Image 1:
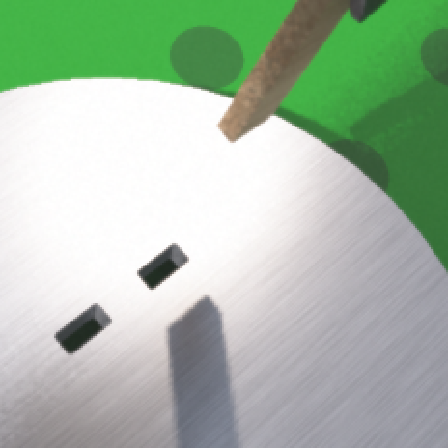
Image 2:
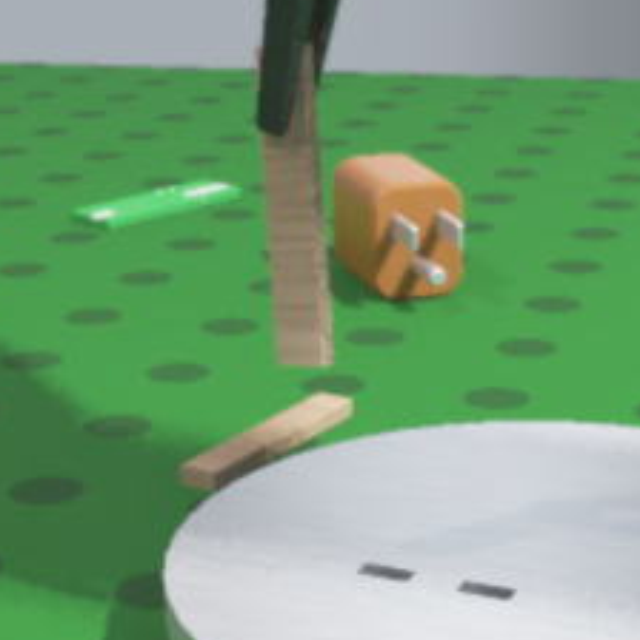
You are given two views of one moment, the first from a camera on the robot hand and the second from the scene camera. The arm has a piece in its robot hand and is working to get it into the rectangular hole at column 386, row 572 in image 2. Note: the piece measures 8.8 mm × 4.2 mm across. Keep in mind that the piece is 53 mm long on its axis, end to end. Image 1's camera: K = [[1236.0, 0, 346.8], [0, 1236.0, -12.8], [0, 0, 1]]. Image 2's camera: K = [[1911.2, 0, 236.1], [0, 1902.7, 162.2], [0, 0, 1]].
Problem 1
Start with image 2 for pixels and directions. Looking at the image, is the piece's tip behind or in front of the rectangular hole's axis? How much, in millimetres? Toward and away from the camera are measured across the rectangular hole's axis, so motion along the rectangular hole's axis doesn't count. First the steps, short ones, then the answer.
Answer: Image 2: tip at [305, 363], rectangular hole at [386, 572]
Image 1: tip at [243, 122], rectangular hole at [163, 266]
Let g be the gap along the axis, d the offset away from image 2's camera, and s the offset to the right in image 2
s ≈ -12.8 mm
In image 2 it looks 33.8 mm out along the axis: 0.91 g + 0.41 d + 0.01 s = 33.8
In image 1 it looks 5.9 mm across the axis (right is positive): 0.98 d - 0.19 s = 5.9
Solving: g = 35.7 mm, d = 3.5 mm
Answer: Behind, 3.5 mm
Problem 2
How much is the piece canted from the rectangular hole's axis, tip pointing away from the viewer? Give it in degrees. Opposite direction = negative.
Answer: -8
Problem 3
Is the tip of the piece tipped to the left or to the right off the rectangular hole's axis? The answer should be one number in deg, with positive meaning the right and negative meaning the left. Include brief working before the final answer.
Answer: Tip at [305, 363]
30 mm back along its center line: [293, 183]
If it were straight, that would be at [301, 187]
The difference has a component of 9.4 px to the left
At about 6.14 px/mm, that's 9.4 / 6.14 = 1.5 mm
Its tail end leans asin(1.5 / 30) = 3° that way, so its tip points to the right
Answer: 3
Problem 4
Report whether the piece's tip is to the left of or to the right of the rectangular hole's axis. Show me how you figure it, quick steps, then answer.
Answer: Tip at [305, 363], rectangular hole at [386, 572]
Gap along the axis ≈ 35.7 mm
Pushed straight in, it lands at [310, 564]
Its miss has a component of 76.1 px to the left
Scale that way ≈ 5.96 px/mm
Offset = 76.1 / 5.96 = 12.8 mm
Answer: Left
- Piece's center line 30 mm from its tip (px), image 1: [308, 26]
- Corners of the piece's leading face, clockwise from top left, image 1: [214, 125], [254, 99], [270, 119], [231, 145]
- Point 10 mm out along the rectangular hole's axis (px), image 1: [169, 243]
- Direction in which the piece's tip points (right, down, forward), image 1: [-0.37, 0.54, 0.76]
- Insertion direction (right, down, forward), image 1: [-0.23, 0.57, 0.79]
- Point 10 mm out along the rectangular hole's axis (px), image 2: [385, 516]
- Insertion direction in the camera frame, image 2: [0.03, 0.98, 0.21]
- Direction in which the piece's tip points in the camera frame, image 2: [0.07, 1.00, 0.07]
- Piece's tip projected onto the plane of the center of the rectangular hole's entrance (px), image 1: [211, 215]
